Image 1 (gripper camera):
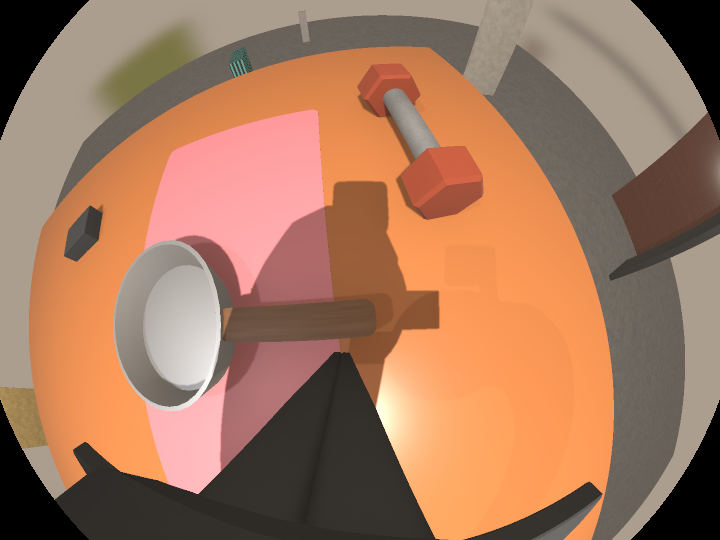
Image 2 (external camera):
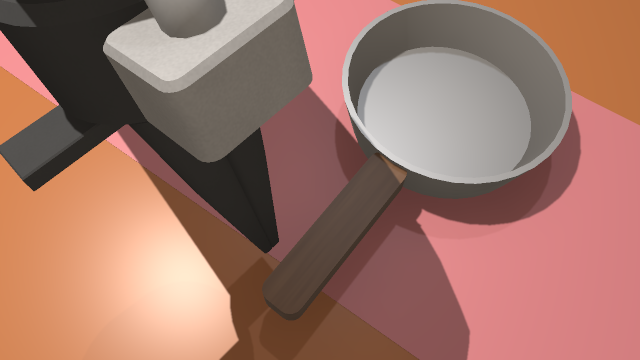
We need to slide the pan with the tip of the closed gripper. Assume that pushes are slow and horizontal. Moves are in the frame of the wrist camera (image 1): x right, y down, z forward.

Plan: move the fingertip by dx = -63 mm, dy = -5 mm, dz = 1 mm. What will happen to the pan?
It slides along with almost no turn.

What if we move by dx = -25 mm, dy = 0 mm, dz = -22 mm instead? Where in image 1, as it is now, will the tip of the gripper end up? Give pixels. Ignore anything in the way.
(290, 371)

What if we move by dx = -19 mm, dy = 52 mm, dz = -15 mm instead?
(310, 440)

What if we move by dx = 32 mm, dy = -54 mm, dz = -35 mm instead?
(411, 262)
